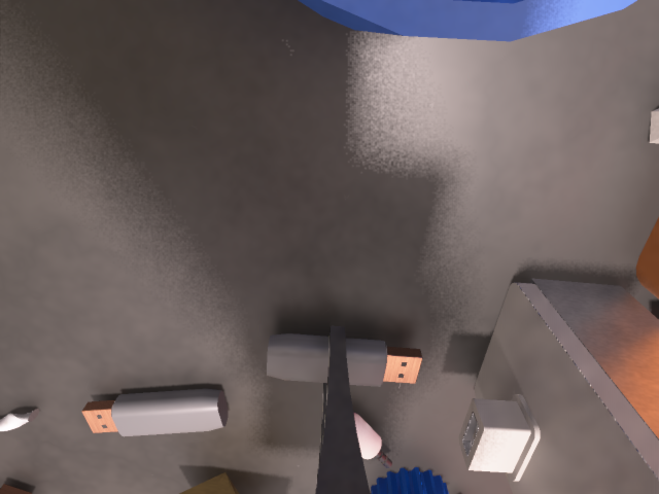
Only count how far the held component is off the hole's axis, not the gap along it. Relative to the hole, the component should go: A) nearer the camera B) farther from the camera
A
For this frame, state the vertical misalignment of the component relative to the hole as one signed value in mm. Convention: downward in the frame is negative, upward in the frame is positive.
+18.9 mm
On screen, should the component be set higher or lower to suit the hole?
lower
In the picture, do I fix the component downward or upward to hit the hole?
Fix it downward in the picture.
